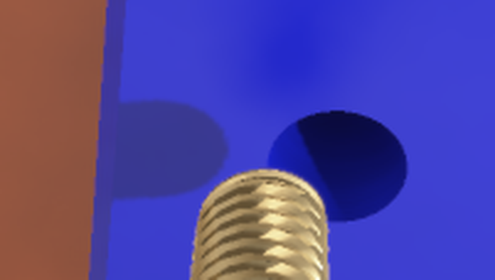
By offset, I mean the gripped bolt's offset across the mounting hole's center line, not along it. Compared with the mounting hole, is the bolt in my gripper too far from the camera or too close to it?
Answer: It's too close to the camera.
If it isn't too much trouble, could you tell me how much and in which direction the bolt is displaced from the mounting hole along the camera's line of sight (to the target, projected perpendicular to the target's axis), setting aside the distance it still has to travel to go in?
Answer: 1.8 mm toward the camera
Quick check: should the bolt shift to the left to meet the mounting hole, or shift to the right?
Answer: It should shift to the right.
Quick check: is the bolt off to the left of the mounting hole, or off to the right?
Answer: It's off to the left.
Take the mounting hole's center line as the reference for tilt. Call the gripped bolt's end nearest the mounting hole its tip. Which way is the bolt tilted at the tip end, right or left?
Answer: Left
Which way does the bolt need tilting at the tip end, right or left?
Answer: Right
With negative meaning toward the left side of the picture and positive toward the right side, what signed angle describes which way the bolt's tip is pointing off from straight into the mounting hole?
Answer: -4°
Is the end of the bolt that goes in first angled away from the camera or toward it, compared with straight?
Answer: away
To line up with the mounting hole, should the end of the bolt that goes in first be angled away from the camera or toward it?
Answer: toward
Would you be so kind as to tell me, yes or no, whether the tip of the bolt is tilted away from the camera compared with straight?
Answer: Yes
